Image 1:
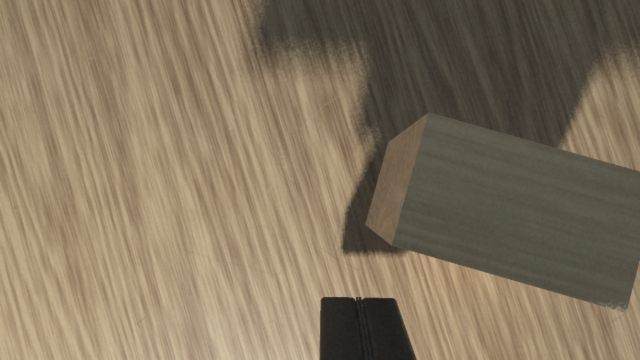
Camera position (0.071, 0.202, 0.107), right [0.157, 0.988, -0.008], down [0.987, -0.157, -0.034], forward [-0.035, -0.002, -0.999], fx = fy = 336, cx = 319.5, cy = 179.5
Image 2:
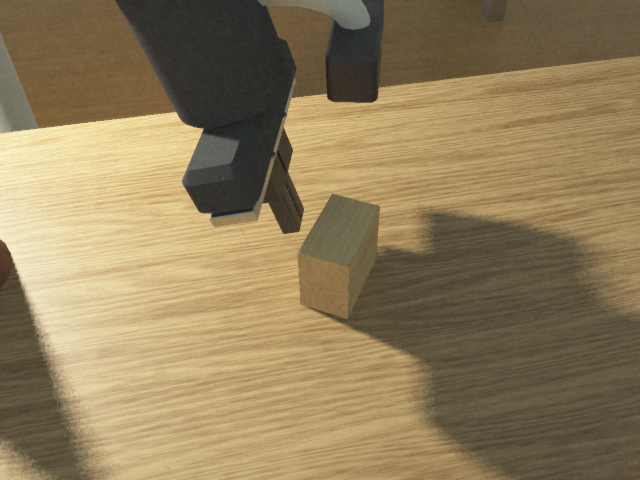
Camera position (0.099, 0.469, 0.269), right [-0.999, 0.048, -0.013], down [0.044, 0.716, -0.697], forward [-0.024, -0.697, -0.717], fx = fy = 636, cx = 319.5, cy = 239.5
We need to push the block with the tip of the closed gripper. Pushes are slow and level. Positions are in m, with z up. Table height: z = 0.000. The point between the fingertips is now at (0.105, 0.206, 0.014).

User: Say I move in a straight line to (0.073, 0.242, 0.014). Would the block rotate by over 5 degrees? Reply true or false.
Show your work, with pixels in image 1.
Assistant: The push goes from (357, 313) to (467, 175).
In image 1, it goes mostly up.
The center of mass is at (477, 206). Projected to the push's height, it's at (467, 205).
The push's line passes left of the center of mass.
Pushing up, left of the center of mass, turns it clockwise.
Answer: true
